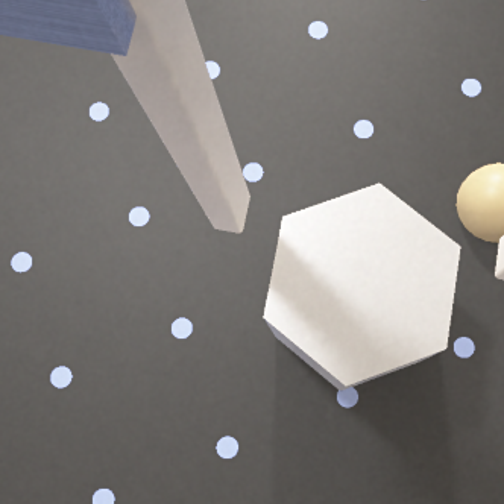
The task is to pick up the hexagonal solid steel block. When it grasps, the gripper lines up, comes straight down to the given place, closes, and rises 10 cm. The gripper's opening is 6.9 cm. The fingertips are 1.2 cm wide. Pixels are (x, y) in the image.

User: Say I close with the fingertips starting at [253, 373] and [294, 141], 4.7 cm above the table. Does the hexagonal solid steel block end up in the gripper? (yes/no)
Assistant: no
